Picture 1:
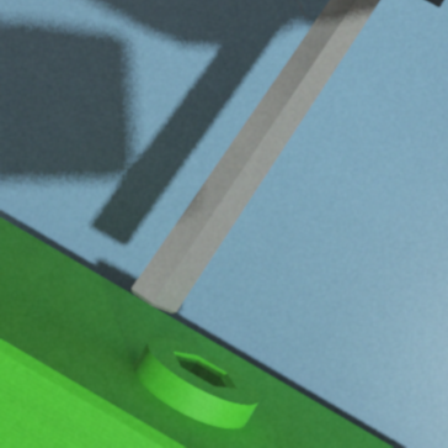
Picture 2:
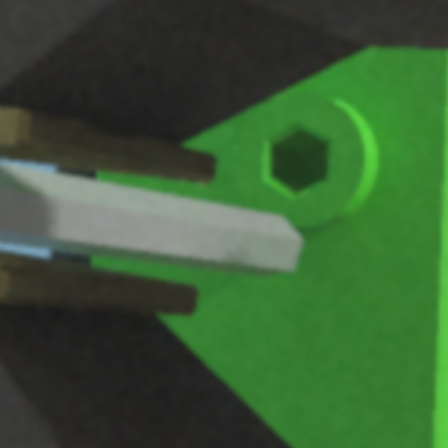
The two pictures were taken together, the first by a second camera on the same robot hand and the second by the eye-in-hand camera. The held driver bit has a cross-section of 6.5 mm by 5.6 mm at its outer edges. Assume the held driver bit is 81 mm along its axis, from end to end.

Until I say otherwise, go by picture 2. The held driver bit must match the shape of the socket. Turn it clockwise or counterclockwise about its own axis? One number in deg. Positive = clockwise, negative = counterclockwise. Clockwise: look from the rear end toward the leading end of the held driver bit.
-15
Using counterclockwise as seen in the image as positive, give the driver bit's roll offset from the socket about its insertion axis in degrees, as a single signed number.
-15
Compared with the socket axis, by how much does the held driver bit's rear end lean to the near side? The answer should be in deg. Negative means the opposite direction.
-1
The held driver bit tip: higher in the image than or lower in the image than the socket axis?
Lower
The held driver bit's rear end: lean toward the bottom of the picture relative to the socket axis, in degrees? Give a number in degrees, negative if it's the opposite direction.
0
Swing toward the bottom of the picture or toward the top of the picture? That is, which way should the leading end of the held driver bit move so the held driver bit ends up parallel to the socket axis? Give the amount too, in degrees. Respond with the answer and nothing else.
0 degrees
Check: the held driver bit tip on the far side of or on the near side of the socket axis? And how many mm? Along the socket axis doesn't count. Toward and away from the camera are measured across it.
Near side, 1.4 mm
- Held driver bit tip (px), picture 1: [153, 300]
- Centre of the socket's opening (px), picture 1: [205, 370]
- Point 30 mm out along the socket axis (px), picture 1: [339, 150]
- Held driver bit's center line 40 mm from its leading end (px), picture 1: [332, 34]
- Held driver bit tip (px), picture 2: [274, 247]
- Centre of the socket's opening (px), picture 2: [297, 160]
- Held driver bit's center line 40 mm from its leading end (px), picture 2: [28, 208]
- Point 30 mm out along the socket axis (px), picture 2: [134, 120]
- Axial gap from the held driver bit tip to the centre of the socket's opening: 3.5 mm
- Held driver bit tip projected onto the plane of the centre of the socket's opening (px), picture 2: [291, 249]
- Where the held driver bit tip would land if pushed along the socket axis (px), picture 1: [135, 328]
